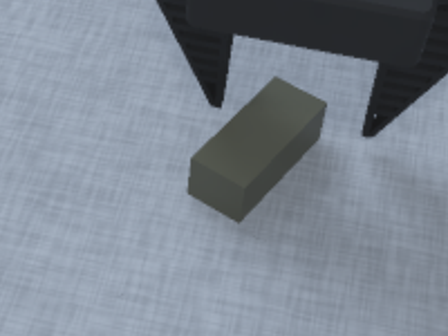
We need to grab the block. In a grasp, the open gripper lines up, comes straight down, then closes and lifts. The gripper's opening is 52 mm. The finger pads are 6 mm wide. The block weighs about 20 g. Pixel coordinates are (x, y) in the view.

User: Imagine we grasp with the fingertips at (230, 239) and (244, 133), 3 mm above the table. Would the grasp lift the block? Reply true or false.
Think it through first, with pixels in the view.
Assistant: Way in: a finger hits the block at (253, 97).
Answer: false
